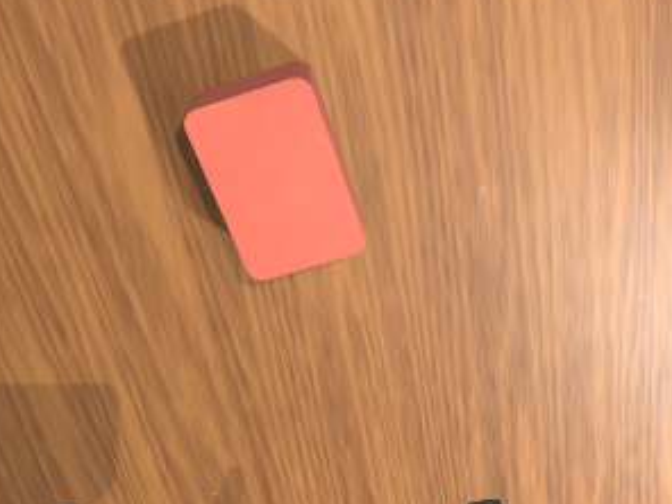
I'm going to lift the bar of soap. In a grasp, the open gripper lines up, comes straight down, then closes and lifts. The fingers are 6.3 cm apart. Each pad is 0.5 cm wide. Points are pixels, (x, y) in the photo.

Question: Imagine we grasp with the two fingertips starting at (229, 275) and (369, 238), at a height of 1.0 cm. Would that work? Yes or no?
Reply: No
